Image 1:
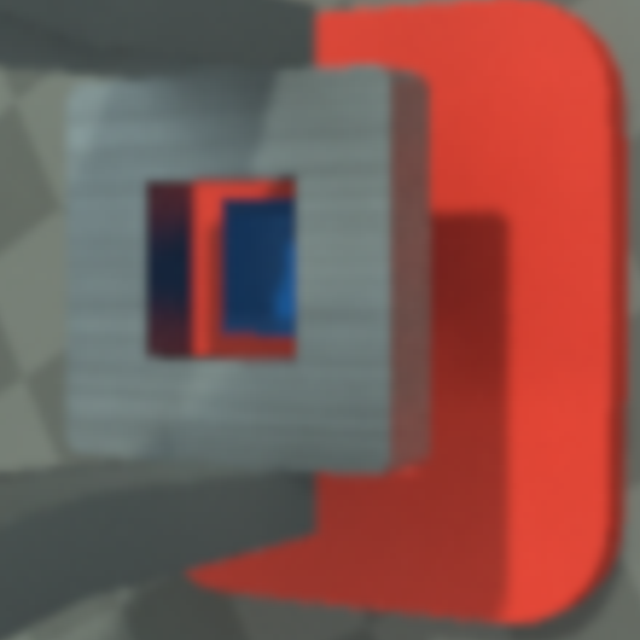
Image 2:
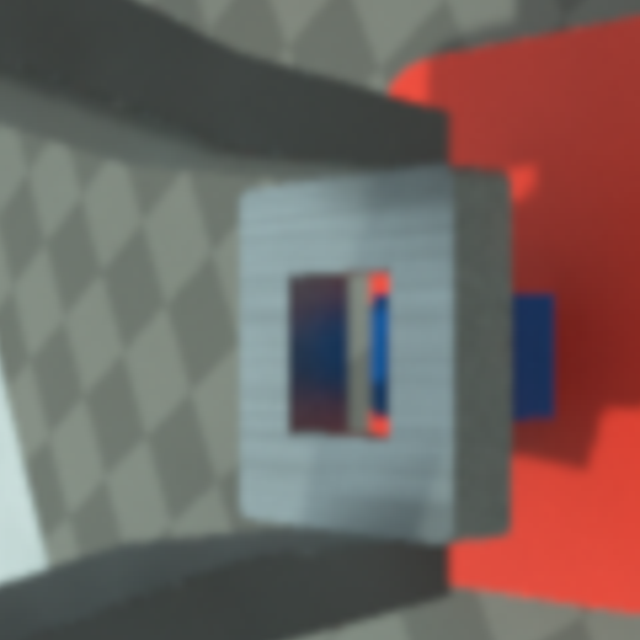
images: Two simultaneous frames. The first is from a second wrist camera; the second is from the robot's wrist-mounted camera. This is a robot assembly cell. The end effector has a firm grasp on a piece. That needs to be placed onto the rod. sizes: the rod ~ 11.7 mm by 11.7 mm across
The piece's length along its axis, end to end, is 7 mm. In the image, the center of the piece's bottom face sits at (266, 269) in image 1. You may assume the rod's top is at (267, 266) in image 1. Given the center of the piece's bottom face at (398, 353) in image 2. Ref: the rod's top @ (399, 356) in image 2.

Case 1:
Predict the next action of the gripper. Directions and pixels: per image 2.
It's lined up and straight, so guide it straight on.
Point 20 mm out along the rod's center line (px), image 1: (119, 266)
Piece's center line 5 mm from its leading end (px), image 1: (232, 269)
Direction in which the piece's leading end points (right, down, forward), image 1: [0.58, 0.00, 0.82]
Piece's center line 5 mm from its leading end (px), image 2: (354, 353)
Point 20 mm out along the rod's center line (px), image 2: (213, 356)
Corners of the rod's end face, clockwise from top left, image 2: (370, 311), (429, 309), (429, 404), (370, 402)
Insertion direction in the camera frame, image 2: [0.80, 0.00, 0.60]
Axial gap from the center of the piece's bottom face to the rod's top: 0.02 cm
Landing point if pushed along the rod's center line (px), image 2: (399, 353)
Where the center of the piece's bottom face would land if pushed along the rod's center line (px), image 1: (267, 269)

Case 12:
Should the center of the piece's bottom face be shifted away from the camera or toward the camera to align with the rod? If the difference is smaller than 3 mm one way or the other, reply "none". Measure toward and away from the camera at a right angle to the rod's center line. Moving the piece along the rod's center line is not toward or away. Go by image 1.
none

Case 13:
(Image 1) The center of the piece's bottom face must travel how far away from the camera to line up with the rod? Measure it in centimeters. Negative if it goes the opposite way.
0.00

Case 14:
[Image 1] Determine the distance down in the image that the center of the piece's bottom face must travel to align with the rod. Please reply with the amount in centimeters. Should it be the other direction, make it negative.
-0.03

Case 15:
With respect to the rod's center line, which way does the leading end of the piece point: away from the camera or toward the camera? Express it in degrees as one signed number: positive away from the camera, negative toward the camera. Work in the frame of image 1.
0
